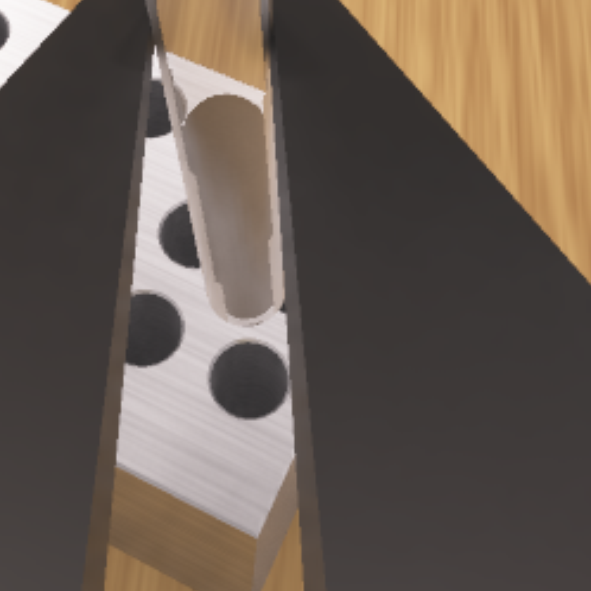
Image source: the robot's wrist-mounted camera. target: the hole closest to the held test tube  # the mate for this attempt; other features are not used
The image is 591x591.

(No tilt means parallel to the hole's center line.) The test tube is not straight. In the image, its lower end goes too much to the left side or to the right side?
right
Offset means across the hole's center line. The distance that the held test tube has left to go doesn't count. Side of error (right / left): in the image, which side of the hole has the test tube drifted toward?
Left
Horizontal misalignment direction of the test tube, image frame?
left
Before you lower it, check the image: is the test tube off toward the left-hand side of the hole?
Yes
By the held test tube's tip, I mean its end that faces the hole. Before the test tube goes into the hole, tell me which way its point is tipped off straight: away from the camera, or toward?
Away
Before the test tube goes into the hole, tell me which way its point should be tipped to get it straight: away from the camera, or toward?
Toward
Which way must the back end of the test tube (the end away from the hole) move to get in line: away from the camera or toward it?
Away from the camera
